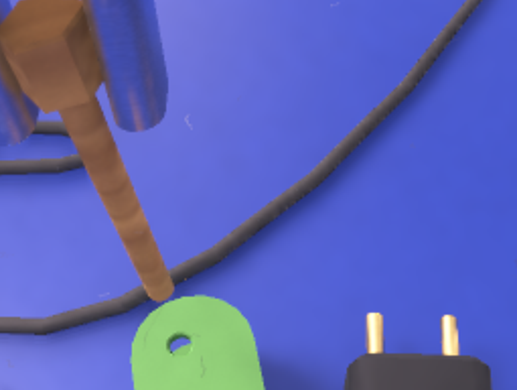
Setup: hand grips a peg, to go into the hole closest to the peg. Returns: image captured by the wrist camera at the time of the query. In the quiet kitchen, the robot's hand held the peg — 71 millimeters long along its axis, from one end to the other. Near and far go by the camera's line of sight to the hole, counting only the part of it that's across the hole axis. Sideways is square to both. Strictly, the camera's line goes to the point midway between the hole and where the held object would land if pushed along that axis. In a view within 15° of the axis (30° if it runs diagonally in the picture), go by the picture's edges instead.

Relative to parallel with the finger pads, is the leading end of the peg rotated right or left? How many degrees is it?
Right, 3 degrees
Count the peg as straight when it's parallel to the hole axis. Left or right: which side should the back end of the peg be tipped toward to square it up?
Right
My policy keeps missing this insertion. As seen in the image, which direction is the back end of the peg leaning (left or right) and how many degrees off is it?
Left, 3 degrees
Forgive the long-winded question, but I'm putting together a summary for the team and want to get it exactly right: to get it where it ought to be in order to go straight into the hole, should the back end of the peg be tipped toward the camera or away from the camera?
Away
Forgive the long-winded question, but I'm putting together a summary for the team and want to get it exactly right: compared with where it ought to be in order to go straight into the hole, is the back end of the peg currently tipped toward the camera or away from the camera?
Toward
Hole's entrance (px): [179, 344]
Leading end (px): [160, 289]
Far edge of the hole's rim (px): [176, 334]
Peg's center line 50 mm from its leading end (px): [87, 127]
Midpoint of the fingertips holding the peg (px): [80, 114]
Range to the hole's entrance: 16.1 cm
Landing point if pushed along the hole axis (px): [179, 344]
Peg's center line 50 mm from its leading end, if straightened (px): [101, 111]
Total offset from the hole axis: 0.0 mm
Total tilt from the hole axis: 4 degrees
